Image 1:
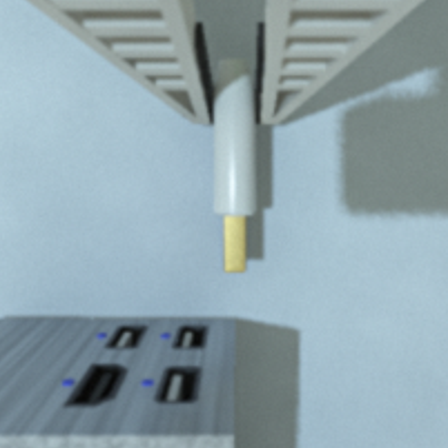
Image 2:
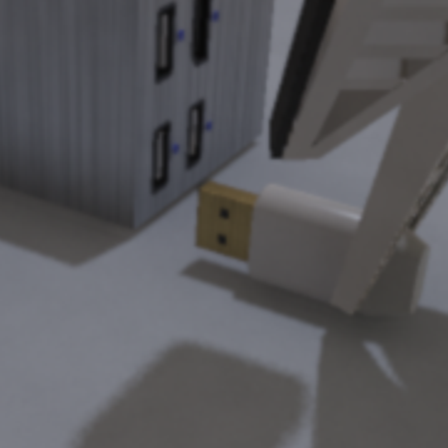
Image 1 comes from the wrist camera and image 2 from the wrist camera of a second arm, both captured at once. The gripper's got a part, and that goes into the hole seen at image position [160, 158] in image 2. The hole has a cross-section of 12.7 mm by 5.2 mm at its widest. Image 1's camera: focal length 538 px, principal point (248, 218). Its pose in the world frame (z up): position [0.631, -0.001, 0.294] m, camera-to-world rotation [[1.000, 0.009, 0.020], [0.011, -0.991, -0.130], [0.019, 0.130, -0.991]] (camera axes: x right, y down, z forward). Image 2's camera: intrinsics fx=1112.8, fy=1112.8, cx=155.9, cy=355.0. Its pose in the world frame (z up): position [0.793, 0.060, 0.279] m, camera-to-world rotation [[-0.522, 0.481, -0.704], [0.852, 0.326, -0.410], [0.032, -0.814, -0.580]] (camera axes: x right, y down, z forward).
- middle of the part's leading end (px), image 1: (235, 266)
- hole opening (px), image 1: (191, 336)
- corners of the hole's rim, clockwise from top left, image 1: (182, 326), (205, 326), (201, 347), (175, 347)
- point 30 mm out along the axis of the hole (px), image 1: (191, 195)
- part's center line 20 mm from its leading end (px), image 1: (235, 173)
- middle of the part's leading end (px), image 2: (201, 213)
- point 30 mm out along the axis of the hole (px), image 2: (300, 199)
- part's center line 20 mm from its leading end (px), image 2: (300, 243)
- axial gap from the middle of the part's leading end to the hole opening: 14.6 mm
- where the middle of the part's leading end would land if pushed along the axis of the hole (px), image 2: (135, 192)
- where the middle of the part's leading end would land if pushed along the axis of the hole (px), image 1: (234, 331)

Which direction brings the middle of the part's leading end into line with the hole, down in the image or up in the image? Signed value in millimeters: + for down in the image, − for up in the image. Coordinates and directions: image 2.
-7.7

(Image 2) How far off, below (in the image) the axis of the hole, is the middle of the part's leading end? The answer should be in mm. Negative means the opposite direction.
7.7

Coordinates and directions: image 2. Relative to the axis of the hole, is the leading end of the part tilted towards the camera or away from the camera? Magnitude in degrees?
0°

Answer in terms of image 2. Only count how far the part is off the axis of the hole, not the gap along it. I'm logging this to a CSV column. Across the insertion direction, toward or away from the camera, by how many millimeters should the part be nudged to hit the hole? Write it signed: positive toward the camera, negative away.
-6.2

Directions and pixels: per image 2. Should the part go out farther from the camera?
Yes

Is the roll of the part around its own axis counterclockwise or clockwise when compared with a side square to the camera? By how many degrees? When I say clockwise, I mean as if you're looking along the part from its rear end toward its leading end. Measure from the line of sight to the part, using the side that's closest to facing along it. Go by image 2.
30° counterclockwise
